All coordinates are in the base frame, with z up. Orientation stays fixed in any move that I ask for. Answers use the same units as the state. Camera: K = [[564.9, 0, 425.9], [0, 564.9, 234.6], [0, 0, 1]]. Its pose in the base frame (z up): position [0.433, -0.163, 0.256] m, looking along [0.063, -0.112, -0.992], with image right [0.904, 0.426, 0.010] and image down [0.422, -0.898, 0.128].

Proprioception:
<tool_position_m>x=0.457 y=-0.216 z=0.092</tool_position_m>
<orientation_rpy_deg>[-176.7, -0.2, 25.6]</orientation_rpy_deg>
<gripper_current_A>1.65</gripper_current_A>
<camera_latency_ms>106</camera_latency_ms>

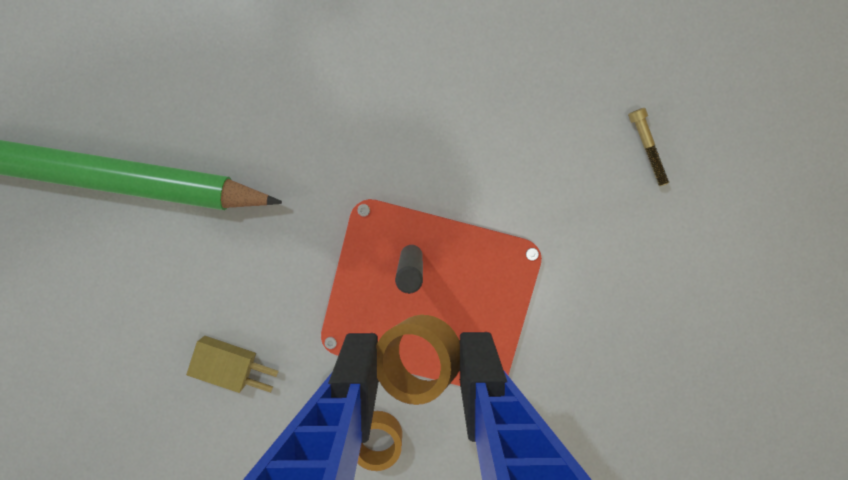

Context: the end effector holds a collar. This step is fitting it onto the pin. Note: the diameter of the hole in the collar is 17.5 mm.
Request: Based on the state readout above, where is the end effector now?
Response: x=0.457 y=-0.216 z=0.092
